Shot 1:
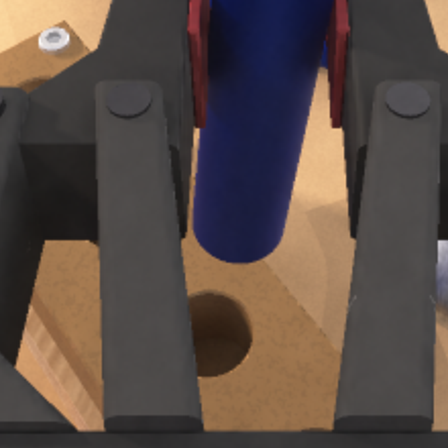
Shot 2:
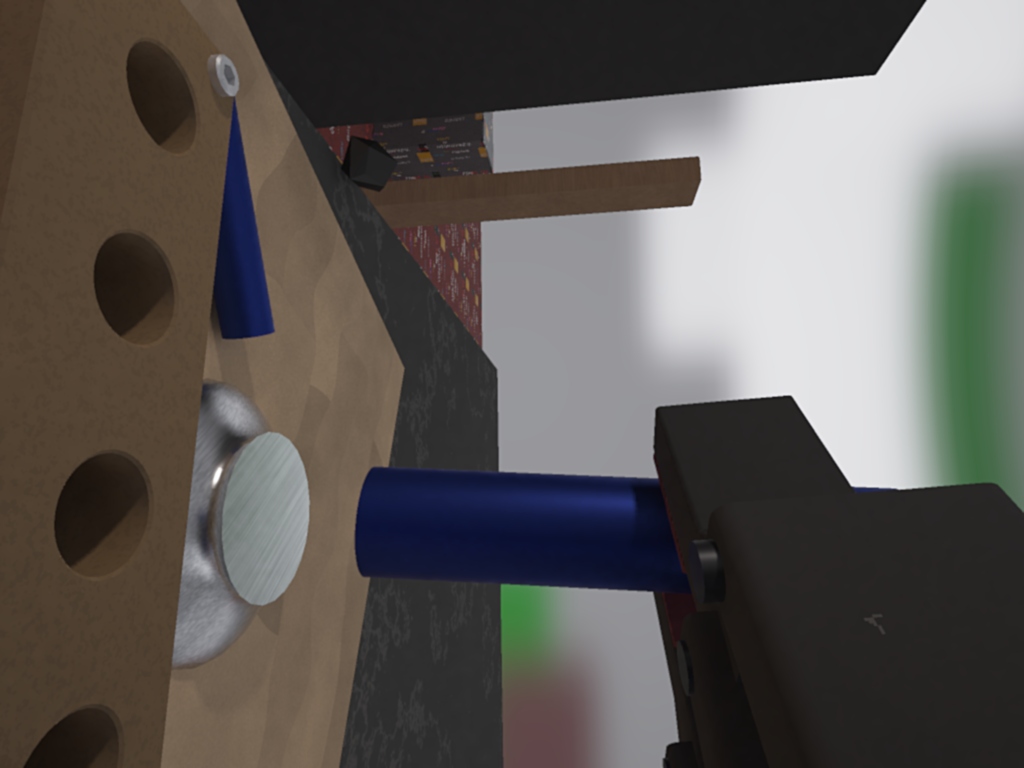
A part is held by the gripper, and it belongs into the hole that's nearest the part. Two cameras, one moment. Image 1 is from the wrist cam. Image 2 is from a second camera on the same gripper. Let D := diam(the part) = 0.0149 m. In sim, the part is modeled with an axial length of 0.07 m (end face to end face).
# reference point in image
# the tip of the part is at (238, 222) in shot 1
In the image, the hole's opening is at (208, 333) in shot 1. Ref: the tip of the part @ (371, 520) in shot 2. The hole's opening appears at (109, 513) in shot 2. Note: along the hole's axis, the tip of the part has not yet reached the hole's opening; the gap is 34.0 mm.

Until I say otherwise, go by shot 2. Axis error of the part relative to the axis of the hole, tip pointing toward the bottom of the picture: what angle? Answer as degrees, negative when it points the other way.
-3

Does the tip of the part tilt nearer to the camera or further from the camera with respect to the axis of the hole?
nearer

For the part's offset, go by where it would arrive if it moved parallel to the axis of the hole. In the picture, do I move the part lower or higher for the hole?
Move it higher in the picture.

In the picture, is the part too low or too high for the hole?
It's too low in the picture.

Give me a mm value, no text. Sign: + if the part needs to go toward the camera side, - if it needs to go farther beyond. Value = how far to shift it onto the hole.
7
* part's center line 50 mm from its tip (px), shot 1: (270, 12)
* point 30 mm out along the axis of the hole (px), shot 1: (200, 251)
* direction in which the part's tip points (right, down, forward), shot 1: [-0.10, 0.66, 0.74]
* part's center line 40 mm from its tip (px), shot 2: (666, 534)
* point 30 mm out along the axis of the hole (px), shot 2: (323, 510)
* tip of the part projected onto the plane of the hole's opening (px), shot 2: (143, 523)
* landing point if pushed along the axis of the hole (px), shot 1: (242, 317)

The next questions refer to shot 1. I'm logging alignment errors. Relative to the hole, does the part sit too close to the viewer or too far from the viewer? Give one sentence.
It sits too far from the viewer.

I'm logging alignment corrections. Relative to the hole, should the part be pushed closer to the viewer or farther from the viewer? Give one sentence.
It should be pushed closer to the viewer.
